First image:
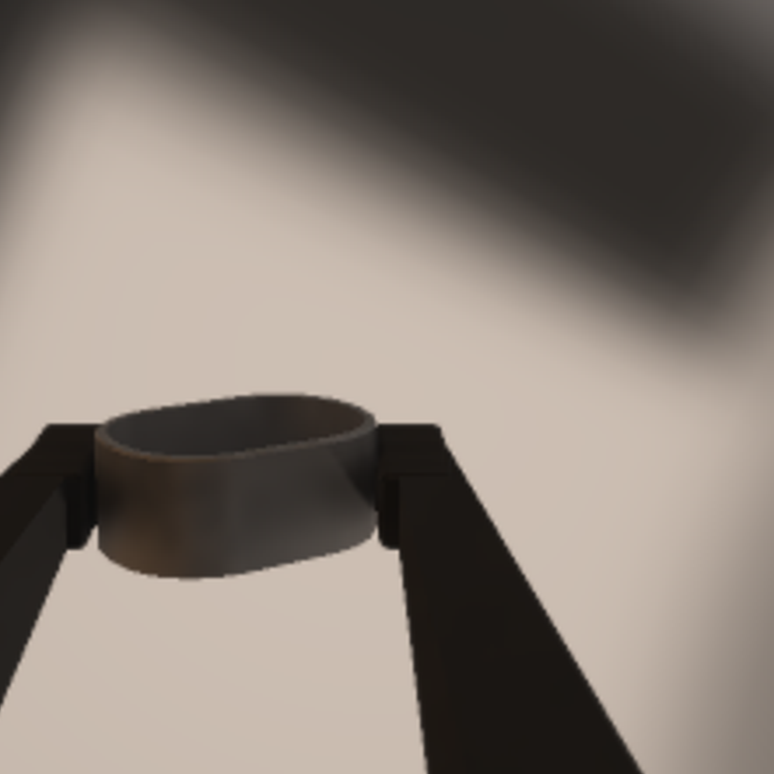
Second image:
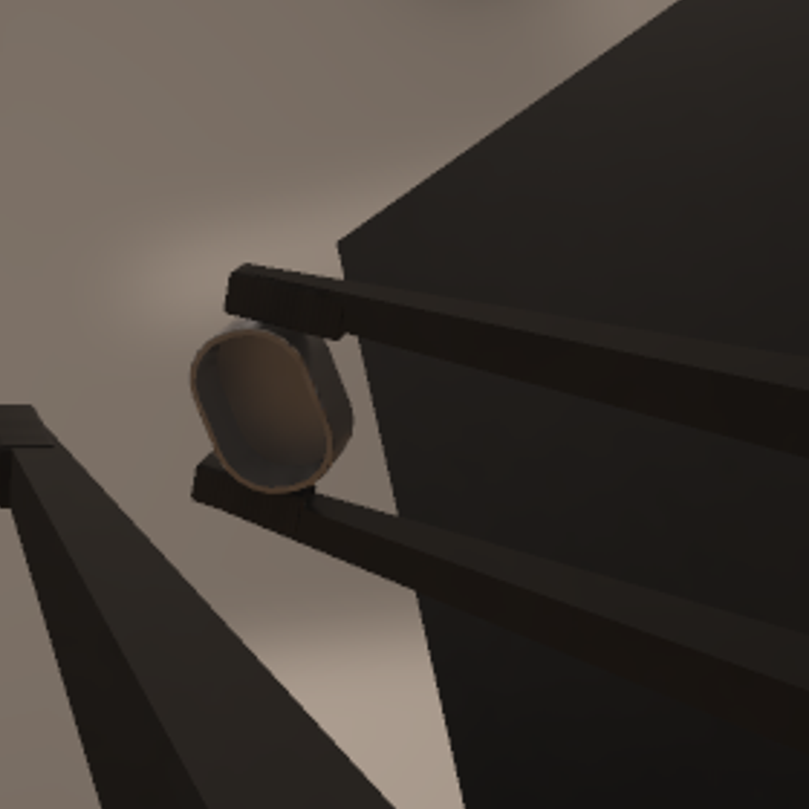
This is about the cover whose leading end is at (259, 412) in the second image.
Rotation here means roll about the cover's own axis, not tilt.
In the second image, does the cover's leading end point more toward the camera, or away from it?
toward

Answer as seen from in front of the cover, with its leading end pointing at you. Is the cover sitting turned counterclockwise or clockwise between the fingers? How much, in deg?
counterclockwise, 32 degrees

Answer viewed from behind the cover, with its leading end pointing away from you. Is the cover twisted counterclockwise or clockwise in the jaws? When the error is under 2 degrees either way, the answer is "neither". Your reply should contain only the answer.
clockwise
